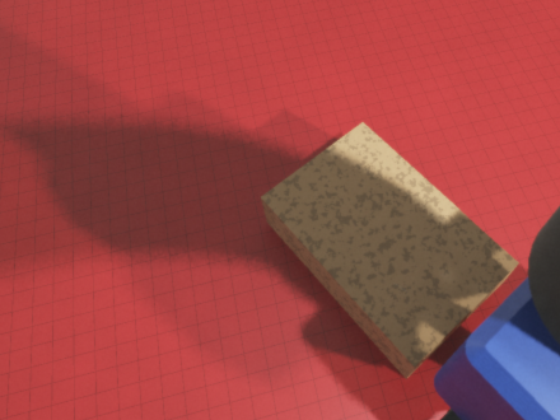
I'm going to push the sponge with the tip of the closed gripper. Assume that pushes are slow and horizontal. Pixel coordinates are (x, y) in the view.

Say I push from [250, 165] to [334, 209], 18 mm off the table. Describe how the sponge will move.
It slides along with almost no turn.
